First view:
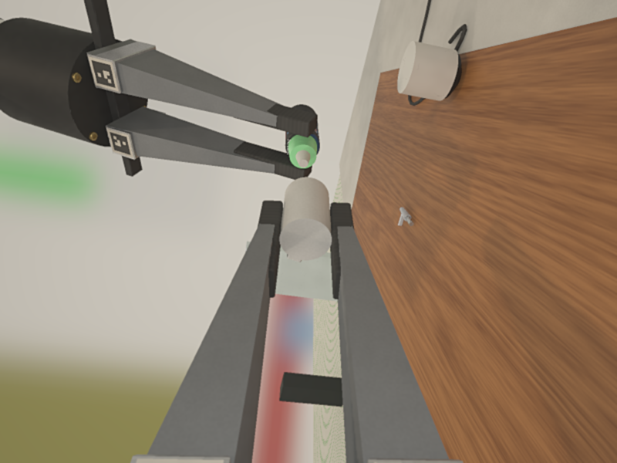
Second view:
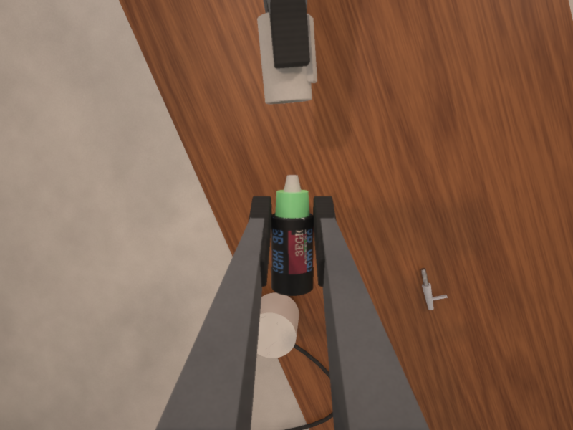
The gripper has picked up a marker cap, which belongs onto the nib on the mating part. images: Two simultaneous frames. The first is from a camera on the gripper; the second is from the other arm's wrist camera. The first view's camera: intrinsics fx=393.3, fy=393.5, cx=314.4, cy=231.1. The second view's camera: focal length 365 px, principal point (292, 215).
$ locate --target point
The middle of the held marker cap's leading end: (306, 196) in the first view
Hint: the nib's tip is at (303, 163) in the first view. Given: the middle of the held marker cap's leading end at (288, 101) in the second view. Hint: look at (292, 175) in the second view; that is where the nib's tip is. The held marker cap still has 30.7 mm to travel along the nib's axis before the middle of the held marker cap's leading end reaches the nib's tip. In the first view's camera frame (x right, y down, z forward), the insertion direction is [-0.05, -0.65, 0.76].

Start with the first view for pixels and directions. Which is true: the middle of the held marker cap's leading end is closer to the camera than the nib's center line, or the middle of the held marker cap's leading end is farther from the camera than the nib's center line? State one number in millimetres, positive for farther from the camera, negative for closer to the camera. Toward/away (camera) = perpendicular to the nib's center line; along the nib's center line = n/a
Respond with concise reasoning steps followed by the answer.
The first view: leading end at (306, 196), nib at (303, 163)
The second view: leading end at (288, 101), nib at (292, 175)
Let g be the gap along the axis, d the offset away from the first view's camera, and s the offset to the right in the first view
s ≈ 0.8 mm
In the first view it looks 14.4 mm out along the axis: 0.51 g + 0.86 d = 14.4
In the second view it looks 30.6 mm out along the axis: 1.0 g + 0.01 d + 0.08 s = 30.6
Solving: g = 30.5 mm, d = -1.4 mm
Answer: -1.4
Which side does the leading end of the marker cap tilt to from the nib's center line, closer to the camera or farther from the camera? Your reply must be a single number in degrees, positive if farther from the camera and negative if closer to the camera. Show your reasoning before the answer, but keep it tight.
Leading end at (306, 196)
30 mm back along its center line: (305, 236)
If it were straight, that would be at (309, 242)
The difference has a component of 5.2 px closer to the camera
At about 1.95 px/mm, that's 5.2 / 1.95 = 2.7 mm
Its tail end leans asin(2.7 / 30) = 5° that way, so its leading end points farther from the camera
Answer: 5
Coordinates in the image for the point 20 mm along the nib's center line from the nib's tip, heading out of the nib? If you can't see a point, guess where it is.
(304, 185)
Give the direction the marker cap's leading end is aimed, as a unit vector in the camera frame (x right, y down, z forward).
[0.00, -0.58, 0.81]
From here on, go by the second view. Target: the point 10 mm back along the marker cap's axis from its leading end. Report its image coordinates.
(286, 76)
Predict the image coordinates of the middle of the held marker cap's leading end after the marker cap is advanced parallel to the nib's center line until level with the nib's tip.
(288, 175)
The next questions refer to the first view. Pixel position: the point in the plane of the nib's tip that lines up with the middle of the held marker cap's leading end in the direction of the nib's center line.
(304, 161)
